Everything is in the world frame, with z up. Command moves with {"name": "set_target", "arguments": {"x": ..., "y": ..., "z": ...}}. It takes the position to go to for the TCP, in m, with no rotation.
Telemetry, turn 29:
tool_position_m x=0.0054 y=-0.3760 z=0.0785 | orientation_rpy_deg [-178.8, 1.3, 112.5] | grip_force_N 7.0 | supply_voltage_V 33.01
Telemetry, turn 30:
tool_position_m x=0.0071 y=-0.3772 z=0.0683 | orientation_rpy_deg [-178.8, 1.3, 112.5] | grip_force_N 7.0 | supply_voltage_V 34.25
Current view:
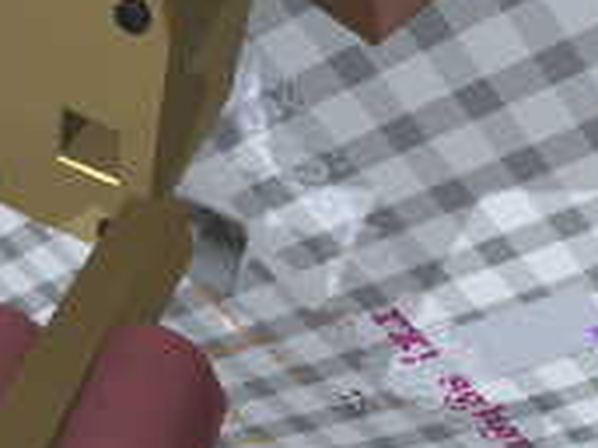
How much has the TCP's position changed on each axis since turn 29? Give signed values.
x=0.0017 y=-0.0012 z=-0.0102
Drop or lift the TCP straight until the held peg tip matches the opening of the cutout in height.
{"name": "set_target", "arguments": {"x": 0.0071, "y": -0.3772, "z": 0.0680}}
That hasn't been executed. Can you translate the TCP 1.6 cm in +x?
{"name": "set_target", "arguments": {"x": 0.0231, "y": -0.3772, "z": 0.0683}}
